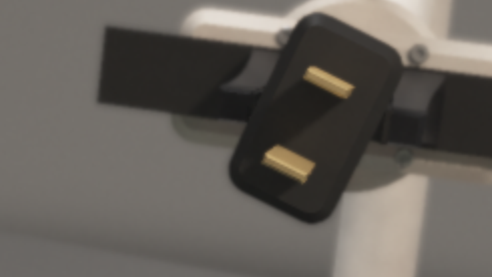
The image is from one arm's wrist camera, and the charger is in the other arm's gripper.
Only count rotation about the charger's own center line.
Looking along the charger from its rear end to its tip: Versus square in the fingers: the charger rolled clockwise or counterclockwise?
Counterclockwise

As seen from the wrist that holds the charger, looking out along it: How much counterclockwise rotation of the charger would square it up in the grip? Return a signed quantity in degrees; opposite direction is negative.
-19

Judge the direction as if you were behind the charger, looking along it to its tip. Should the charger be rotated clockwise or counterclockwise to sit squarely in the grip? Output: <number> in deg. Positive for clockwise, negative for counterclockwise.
19

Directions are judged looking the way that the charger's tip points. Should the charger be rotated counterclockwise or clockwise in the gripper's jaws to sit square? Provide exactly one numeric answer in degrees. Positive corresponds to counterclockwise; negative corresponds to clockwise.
-19
